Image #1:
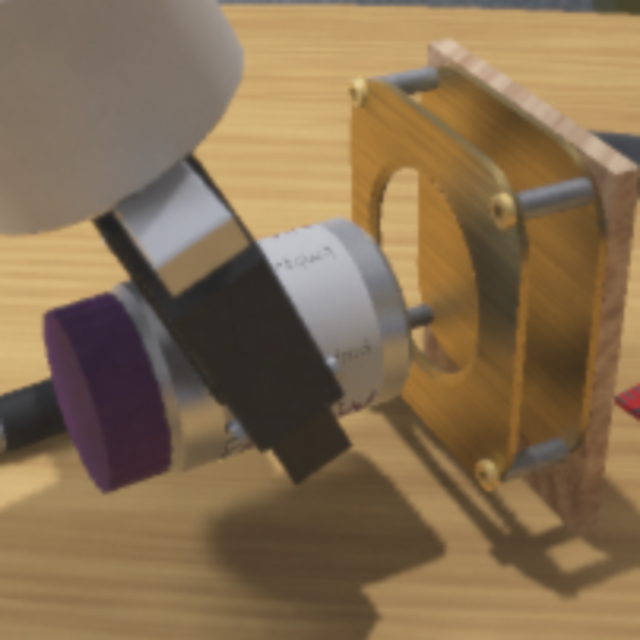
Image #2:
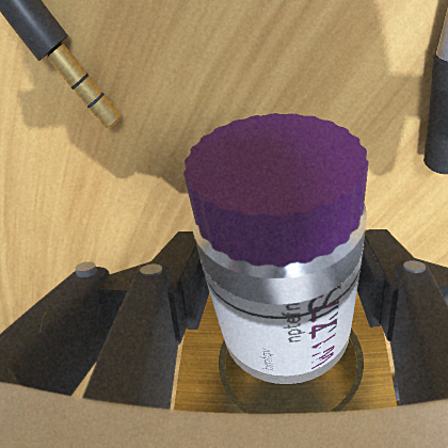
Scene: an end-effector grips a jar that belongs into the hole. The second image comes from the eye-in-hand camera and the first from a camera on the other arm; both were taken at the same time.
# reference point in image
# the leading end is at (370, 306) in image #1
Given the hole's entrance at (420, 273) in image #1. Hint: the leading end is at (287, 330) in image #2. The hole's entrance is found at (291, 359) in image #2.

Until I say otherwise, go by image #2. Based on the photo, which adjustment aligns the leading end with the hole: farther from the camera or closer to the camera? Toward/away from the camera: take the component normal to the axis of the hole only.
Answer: Closer
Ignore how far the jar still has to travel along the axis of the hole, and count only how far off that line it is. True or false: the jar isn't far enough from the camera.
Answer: False
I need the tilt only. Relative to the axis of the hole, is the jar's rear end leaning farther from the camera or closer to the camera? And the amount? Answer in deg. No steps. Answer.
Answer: Farther, 1.5 degrees
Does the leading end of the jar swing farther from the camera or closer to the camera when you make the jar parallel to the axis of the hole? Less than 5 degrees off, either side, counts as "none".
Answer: none
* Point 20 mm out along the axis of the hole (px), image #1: (329, 297)
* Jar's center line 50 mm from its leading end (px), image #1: (133, 383)
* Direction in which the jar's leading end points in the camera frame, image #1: [0.89, -0.30, 0.33]
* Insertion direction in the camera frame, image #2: [-0.01, 0.77, 0.64]
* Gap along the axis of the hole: 12 mm
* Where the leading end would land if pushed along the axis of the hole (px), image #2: (287, 348)
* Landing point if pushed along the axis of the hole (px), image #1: (423, 291)
